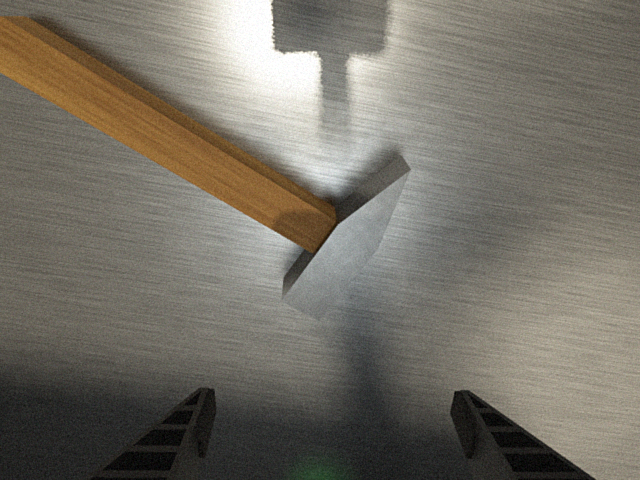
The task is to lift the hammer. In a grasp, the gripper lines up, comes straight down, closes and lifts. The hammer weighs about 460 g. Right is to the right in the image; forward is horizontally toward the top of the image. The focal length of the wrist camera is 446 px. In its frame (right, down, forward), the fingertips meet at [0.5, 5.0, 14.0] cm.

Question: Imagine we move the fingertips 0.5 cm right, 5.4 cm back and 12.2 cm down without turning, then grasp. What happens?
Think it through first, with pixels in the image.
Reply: Open fingertips: [271, 311] and [392, 313]
Their height above the table: 1.2 cm
Way in: clear.
The fingers overlap it by 1.3 cm from their tips.
They meet a corner or a slope.
That's too steep for friction to hold.
Answer: It slips out as the fingers close.
